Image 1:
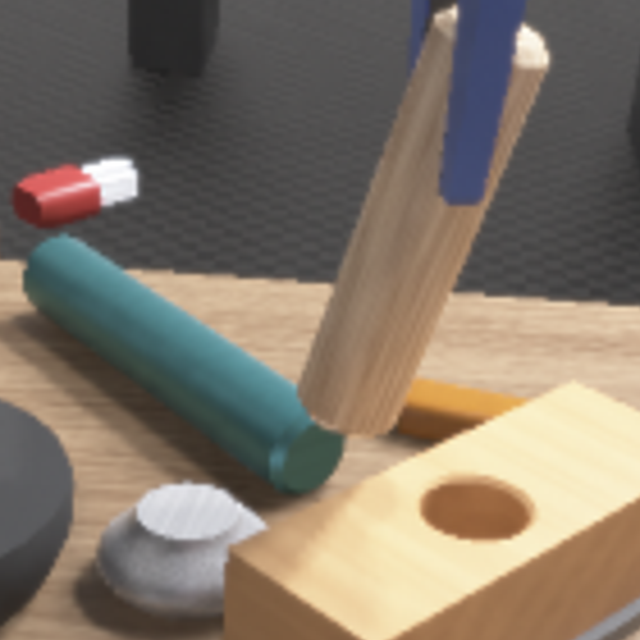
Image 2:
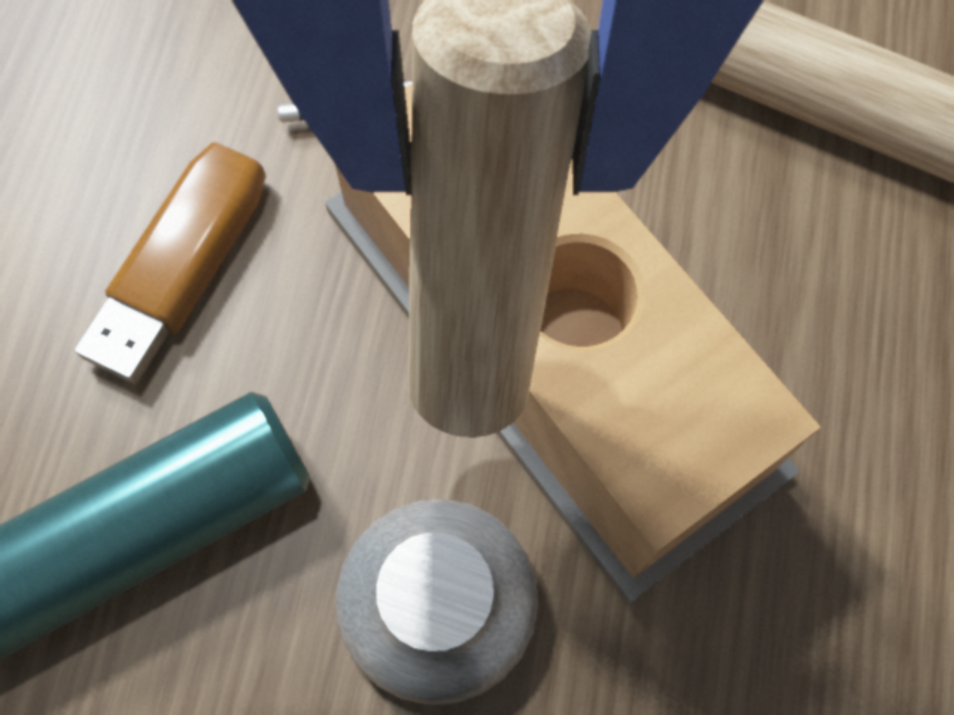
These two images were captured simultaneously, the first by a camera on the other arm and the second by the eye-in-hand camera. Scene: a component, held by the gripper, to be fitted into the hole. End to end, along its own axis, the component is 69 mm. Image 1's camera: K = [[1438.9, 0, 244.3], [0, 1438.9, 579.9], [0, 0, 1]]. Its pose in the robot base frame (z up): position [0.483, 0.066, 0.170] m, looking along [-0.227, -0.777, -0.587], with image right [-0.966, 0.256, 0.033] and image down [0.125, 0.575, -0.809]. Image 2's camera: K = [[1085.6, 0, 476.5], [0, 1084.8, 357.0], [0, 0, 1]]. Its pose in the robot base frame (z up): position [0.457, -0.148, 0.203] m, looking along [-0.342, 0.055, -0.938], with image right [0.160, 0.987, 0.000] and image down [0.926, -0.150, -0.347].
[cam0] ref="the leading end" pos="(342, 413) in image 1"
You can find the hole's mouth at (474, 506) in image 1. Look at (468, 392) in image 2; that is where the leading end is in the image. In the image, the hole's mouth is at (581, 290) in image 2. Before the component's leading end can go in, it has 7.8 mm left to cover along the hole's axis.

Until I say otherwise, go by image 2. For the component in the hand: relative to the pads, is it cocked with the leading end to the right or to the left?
left
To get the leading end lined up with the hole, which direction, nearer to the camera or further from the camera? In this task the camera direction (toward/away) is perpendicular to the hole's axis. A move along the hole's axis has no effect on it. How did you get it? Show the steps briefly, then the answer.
Image 2: leading end at (468, 392), hole at (581, 290)
Image 1: leading end at (342, 413), hole at (474, 506)
Let g be the gap along the axis, d the offset away from image 2's camera, and s the offset to the right in image 2
s ≈ -15.7 mm
In image 2 it looks -18.5 mm out along the axis: 0.41 g + 0.91 d + 0.1 s = -18.5
In image 1 it looks 12.7 mm out along the axis: 0.85 g + 0.1 d - 0.52 s = 12.7
Solving: g = 7.9 mm, d = -22.2 mm
Answer: further
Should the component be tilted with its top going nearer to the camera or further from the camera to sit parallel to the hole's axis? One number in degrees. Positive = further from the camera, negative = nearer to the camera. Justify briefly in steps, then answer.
If it were straight, the component would be seen about 18° from end-on
It's seen about 33° from end-on
Its top leans 33 - 18 = 15° further from the camera, so its leading end points nearer to the camera
Answer: -15
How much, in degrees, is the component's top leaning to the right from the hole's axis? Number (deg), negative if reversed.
2
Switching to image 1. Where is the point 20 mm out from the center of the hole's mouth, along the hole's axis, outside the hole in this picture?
(490, 401)
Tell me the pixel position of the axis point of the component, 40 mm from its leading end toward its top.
(425, 204)
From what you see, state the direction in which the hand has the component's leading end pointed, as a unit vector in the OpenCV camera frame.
[-0.29, 0.75, 0.59]
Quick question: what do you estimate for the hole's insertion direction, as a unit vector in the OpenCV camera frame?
[-0.03, 0.81, 0.59]
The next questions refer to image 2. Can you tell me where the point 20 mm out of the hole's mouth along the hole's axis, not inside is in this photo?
(593, 235)
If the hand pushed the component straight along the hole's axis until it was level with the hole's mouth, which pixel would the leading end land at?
(468, 408)
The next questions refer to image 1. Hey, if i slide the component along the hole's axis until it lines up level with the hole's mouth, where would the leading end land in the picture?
(339, 452)
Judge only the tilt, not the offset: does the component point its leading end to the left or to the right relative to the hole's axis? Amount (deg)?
left, 15°
